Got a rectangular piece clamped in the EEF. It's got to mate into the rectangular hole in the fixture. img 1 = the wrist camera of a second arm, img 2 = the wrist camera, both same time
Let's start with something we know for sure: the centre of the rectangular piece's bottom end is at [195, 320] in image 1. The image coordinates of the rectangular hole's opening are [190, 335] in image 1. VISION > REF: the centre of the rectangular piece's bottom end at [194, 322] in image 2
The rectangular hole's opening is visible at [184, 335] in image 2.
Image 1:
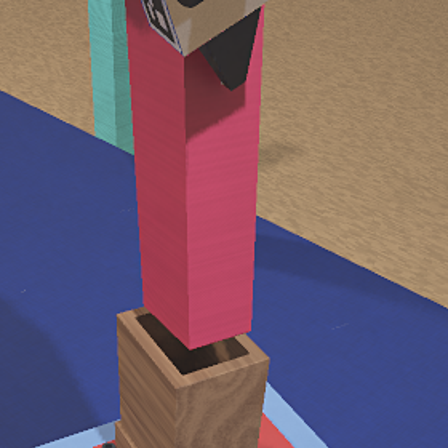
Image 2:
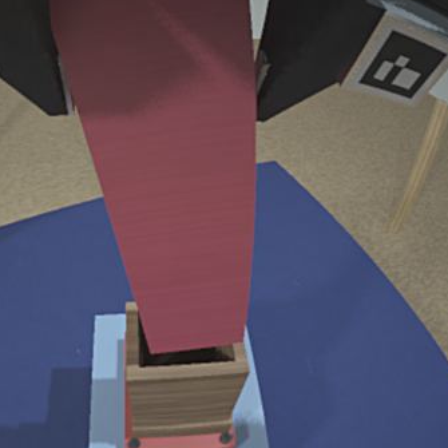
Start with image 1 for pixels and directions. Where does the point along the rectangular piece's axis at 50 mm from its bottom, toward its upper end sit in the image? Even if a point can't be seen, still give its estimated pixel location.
[194, 178]

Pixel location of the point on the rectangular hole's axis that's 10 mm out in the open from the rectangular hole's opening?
[191, 312]

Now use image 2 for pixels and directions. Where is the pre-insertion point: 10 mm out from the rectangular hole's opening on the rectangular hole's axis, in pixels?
[185, 321]

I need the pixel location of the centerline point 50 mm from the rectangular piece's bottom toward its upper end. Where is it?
[183, 225]

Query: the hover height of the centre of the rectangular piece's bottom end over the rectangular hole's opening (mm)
9 mm

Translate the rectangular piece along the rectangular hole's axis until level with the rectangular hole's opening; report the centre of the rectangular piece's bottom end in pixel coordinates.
[192, 334]

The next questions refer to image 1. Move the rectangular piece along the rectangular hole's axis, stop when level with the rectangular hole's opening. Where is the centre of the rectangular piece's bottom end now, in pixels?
[194, 340]

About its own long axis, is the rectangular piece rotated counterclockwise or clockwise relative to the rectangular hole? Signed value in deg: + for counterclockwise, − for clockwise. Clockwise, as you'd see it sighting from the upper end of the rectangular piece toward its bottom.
0

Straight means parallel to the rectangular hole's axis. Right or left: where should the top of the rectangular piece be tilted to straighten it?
right

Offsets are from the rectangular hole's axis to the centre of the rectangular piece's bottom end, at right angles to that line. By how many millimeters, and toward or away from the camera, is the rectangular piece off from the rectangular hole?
3 mm toward the camera.

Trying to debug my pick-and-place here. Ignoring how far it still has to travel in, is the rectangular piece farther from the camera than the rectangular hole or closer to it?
Closer

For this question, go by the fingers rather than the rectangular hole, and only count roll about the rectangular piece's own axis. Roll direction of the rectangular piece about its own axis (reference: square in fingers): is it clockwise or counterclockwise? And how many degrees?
0 deg

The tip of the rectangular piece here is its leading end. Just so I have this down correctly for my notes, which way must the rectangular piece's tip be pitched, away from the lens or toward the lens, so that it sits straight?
Away

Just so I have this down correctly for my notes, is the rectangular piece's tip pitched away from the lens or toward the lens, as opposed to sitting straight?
Toward

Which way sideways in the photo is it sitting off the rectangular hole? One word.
right

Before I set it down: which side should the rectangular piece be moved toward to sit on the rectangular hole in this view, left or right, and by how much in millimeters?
Left, 2 millimeters
